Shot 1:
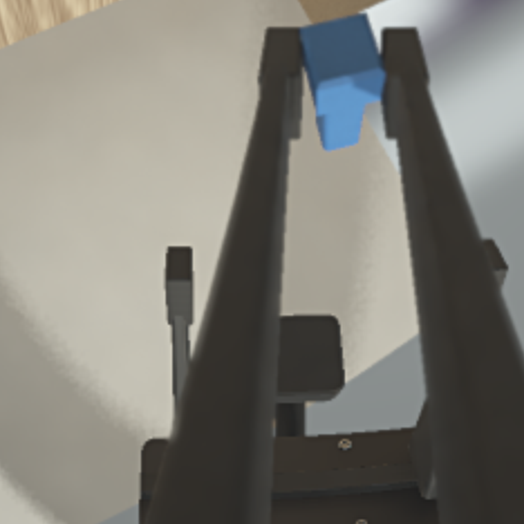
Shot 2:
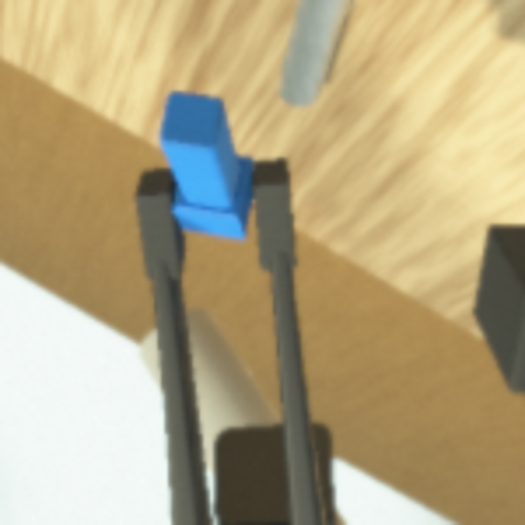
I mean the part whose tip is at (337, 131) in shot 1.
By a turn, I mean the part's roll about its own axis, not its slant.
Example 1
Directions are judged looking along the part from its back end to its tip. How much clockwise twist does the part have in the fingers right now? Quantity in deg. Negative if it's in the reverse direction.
-14.4
